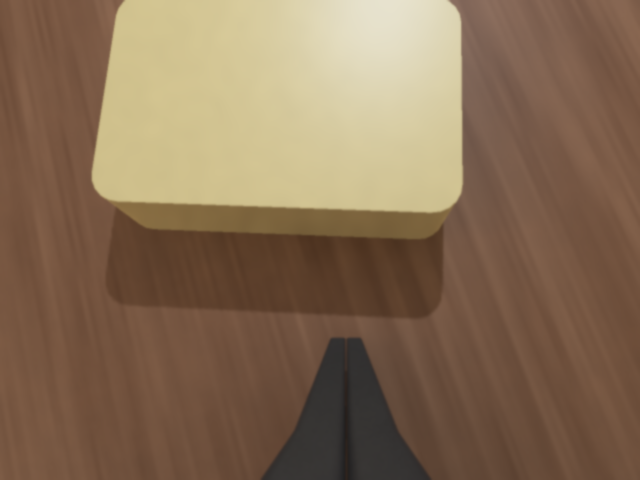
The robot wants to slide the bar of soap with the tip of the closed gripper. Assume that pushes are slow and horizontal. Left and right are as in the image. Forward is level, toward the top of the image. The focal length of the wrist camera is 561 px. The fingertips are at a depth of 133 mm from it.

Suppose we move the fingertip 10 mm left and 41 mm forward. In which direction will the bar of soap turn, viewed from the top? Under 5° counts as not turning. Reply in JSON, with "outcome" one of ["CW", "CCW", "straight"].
{"outcome": "straight"}
